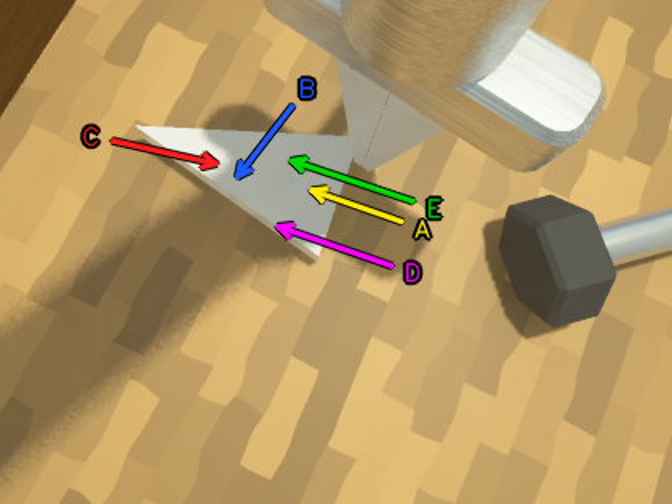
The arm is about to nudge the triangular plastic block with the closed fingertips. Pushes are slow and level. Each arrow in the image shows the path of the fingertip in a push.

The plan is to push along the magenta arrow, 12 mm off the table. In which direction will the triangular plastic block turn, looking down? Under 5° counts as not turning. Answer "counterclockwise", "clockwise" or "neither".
clockwise
